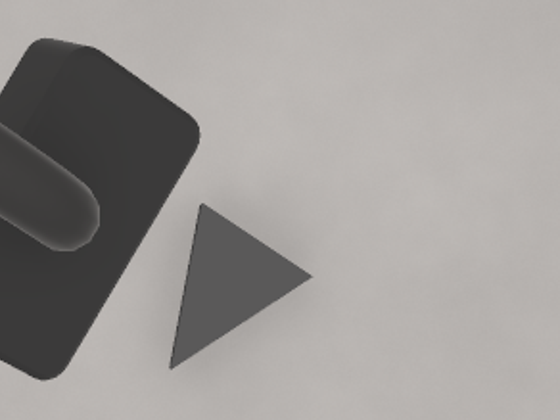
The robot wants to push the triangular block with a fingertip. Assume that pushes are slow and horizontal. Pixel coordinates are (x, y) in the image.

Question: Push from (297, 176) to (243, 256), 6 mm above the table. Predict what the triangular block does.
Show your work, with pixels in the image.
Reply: In the image, it goes mostly down.
The center of mass is at (226, 283).
The push's line passes through the center of mass.
Pushing down, through the center of mass, slides it with almost no turn.
Answer: It slides along with almost no turn.
